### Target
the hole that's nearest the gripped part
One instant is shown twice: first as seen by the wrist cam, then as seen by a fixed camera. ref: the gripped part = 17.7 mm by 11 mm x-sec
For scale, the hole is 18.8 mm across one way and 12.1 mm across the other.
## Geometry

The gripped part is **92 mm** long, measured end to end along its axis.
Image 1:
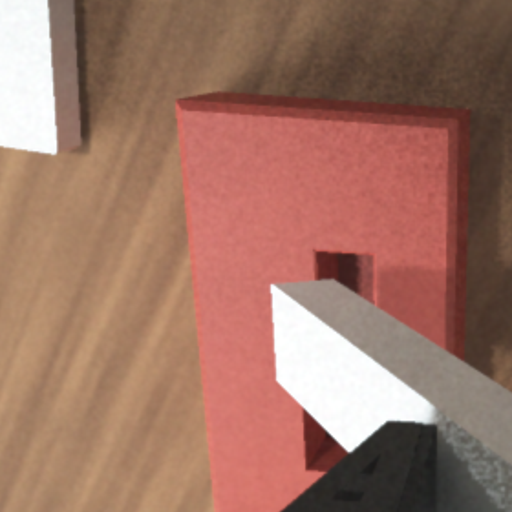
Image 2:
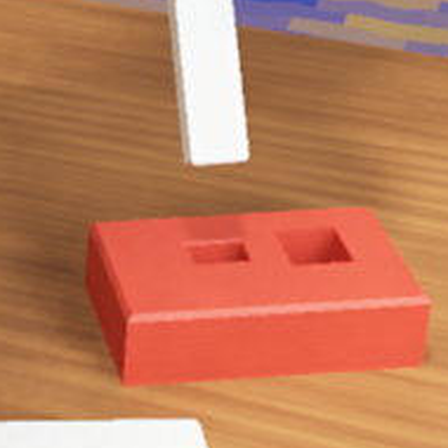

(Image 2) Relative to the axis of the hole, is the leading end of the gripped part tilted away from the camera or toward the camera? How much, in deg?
toward, 32°
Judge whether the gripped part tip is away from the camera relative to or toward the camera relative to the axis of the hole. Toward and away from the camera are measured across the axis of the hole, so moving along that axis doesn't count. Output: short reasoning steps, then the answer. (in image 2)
Image 2: leading end at (216, 162), hole at (218, 251)
Image 1: leading end at (303, 328), hole at (345, 296)
Let g be the gap along the axis, d the offset away from image 2's camera, and s the offset to the right in image 2
s ≈ -3.4 mm
In image 2 it looks 28.1 mm out along the axis: 0.84 g + 0.54 d = 28.1
In image 1 it looks -2.1 mm across the axis (right is positive): 0.94 d + 0.33 s = -2.1
Solving: g = 34.1 mm, d = -1.0 mm
So: toward
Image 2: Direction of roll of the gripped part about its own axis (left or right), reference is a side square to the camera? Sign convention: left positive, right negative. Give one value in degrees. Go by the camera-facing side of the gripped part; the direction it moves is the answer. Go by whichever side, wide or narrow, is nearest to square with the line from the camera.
-16
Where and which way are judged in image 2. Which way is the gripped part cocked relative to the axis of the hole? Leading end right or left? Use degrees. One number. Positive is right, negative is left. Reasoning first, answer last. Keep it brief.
Leading end at (216, 162)
30 mm back along its center line: (206, 69)
If it were straight, that would be at (223, 80)
The difference has a component of 19.0 px left
At about 3.22 px/mm, that's 19.0 / 3.22 = 5.9 mm
Its tail end leans asin(5.9 / 30) = 11° that way, so its leading end points right
So: 11
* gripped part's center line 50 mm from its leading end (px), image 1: (423, 424)
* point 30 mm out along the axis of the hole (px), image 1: (309, 340)
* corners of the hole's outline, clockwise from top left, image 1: (315, 251), (373, 255), (374, 339), (319, 336)
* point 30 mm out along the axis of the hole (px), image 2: (225, 173)
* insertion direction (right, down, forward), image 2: [0.01, 0.89, 0.45]
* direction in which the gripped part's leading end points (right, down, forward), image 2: [0.08, 0.99, -0.12]
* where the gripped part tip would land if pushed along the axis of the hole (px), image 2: (207, 252)
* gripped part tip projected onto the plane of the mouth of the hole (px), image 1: (345, 280)
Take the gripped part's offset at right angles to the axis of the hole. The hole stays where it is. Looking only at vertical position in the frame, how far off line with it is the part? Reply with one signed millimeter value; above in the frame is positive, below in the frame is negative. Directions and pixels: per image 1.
+3.5 mm
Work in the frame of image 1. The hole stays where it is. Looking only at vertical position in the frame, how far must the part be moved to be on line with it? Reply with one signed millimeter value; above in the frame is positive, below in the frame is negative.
-3.5 mm
